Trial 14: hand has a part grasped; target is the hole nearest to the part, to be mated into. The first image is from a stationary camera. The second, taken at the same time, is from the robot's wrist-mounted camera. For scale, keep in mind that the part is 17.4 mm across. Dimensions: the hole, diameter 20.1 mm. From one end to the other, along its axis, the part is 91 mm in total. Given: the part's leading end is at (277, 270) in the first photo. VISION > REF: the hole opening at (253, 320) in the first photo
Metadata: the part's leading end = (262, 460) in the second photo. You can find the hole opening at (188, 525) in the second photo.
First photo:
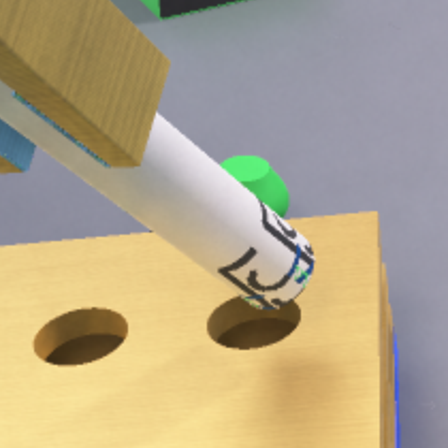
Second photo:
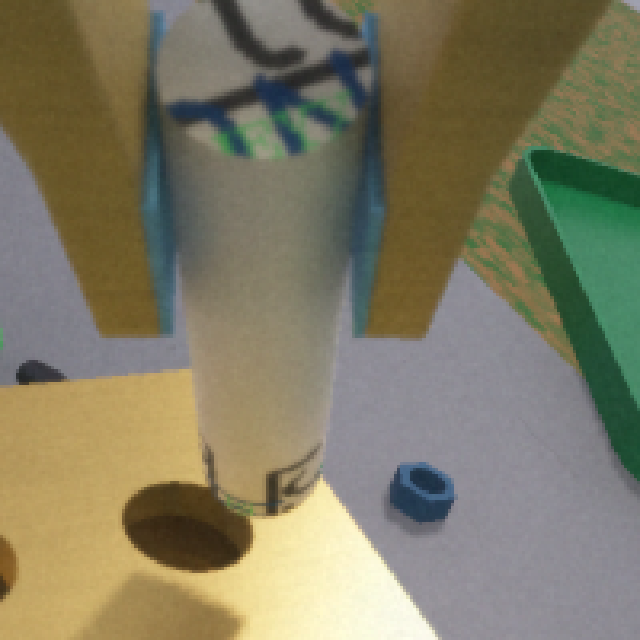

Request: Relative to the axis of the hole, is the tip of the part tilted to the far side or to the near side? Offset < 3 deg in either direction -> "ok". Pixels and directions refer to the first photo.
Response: Far side
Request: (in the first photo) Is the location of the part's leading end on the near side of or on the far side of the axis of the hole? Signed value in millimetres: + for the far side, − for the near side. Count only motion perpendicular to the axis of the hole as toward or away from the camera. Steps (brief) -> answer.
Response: The first photo: tip at (277, 270), hole at (253, 320)
The second photo: tip at (262, 460), hole at (188, 525)
Let g be the gap along the axis, d the offset away from the first photo's camera, and s the offset to the right in the first photo
s ≈ 6.7 mm
In the first photo it looks 8.9 mm out along the axis: 0.81 g + 0.59 d - 0.01 s = 8.9
In the second photo it looks 8.2 mm across the axis (right is positive): -0.67 d + 0.74 s = 8.2
Solving: g = 14.6 mm, d = -4.8 mm
Final answer: -4.8
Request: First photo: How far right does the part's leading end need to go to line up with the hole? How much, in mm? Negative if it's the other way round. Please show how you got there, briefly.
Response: Tip at (277, 270), hole at (253, 320)
Gap along the axis ≈ 14.4 mm
Pushed straight in, it lands at (288, 327)
Its miss has a component of 32.2 px right
Scale that way ≈ 4.78 px/mm
Offset = 32.2 / 4.78 = 6.7 mm
Final answer: -6.7
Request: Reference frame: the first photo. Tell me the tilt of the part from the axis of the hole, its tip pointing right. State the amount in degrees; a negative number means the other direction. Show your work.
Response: Tip at (277, 270)
30 mm back along its center line: (192, 203)
If it were straight, that would be at (253, 143)
The difference has a component of 71.4 px left
At about 5.3 px/mm, that's 71.4 / 5.3 = 13.5 mm
Its rear end leans asin(13.5 / 30) = 27° that way, so its tip points right
Final answer: 27
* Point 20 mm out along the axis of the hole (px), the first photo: (237, 241)
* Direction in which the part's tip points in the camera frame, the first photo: [0.44, 0.38, 0.82]
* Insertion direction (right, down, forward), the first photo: [0.08, 0.78, 0.62]
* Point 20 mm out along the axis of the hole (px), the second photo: (214, 421)
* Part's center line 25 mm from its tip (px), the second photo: (262, 392)
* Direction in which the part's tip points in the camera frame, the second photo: [-0.01, 0.41, 0.91]
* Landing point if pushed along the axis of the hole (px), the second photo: (241, 533)
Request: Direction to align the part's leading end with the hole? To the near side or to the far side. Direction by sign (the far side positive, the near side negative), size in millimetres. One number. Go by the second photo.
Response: -1.2
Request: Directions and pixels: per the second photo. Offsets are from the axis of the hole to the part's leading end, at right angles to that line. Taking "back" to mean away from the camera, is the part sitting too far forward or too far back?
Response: too far back
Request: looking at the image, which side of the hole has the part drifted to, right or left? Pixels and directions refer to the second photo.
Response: right
